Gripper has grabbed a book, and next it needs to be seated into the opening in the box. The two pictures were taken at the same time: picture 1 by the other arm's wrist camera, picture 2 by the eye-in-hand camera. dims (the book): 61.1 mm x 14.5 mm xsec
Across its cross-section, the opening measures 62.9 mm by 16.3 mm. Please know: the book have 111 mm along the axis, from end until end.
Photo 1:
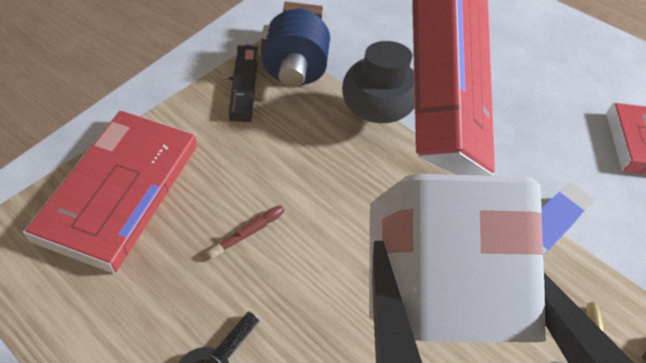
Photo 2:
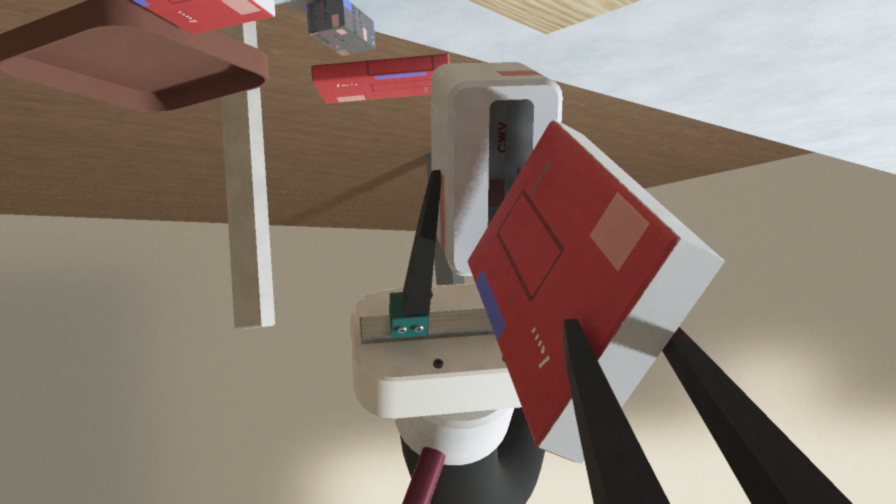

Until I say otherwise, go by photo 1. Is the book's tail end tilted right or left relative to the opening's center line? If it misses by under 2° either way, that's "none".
none

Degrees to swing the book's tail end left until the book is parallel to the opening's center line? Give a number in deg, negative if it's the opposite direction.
-1.0

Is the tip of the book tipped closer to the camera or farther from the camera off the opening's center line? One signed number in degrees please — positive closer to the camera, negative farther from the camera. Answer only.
-2.3

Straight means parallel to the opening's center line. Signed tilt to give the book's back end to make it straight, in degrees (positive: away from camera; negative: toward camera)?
+2.3°

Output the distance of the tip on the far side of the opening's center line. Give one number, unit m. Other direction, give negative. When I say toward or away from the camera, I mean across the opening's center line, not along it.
-0.0025

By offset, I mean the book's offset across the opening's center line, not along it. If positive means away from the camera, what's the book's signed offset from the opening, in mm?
-2.5 mm

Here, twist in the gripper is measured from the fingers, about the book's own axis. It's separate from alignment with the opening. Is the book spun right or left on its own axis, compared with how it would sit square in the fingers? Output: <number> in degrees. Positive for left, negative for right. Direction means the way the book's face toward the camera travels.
29.1

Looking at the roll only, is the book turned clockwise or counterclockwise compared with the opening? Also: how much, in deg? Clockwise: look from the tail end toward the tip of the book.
clockwise, 29.1°

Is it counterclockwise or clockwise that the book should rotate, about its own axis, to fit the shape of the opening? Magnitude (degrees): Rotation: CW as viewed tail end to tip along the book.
counterclockwise, 29.1°

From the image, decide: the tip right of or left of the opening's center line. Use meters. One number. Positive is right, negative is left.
0.0042
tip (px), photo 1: (460, 167)
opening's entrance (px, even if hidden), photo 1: (448, 190)
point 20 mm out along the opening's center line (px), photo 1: (447, 134)
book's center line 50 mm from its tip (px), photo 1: (455, 26)
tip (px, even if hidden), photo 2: (523, 200)
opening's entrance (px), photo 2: (509, 185)
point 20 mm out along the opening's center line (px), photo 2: (523, 201)
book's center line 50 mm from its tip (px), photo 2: (559, 255)
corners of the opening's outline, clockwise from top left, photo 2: (489, 100), (534, 98), (528, 263), (487, 266)
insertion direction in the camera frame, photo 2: [-0.15, -0.36, 0.92]
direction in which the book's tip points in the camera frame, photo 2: [-0.13, -0.39, 0.91]
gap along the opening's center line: 0.0077 m
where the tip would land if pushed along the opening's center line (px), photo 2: (518, 194)
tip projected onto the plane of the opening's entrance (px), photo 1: (460, 189)
